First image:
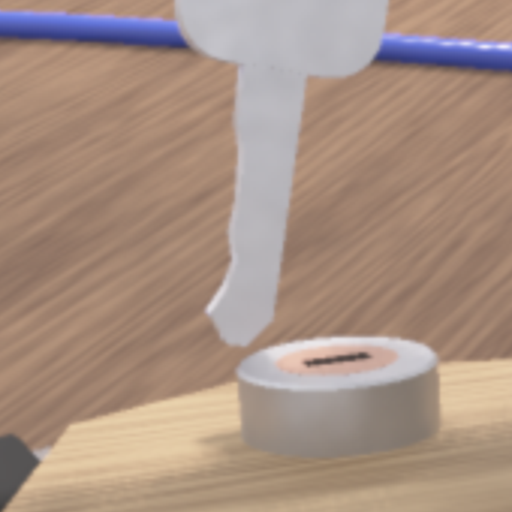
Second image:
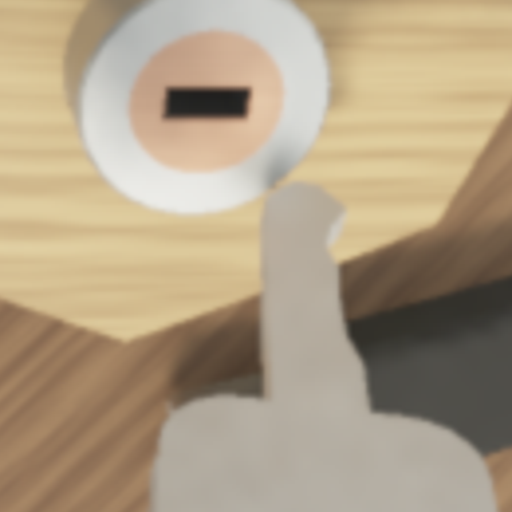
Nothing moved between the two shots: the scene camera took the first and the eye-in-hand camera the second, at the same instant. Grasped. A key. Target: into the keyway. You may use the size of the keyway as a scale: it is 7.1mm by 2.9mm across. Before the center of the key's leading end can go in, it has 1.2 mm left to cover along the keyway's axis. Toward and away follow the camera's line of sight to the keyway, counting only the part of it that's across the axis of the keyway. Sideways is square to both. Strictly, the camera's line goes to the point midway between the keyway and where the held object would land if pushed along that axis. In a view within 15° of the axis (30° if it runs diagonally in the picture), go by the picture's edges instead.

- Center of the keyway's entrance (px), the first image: (336,359)
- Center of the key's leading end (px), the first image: (234,343)
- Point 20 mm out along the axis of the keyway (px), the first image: (324,166)
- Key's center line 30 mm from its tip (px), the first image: (274,55)
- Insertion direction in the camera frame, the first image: [0.06, 0.95, 0.31]
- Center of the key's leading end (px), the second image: (302,194)
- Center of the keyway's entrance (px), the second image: (207,103)
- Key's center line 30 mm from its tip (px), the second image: (319,440)
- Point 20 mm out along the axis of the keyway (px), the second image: (277,228)
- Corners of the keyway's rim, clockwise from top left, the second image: (165,86), (252,87), (248,119), (161,119)
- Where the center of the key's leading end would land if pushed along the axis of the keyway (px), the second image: (298,188)
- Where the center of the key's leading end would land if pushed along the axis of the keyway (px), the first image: (235,354)
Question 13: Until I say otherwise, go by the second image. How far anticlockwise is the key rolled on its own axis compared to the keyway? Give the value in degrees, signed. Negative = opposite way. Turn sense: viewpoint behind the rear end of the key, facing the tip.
-3
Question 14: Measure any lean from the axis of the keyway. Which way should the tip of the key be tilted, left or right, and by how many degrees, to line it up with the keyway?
Left, 15 degrees
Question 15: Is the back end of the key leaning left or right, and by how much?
Left, 15°
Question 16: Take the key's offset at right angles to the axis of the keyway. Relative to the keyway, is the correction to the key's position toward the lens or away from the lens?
Toward the lens
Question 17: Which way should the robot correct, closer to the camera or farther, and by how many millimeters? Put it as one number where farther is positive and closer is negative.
-11 mm
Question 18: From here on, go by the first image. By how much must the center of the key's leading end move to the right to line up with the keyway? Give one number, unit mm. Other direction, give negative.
10
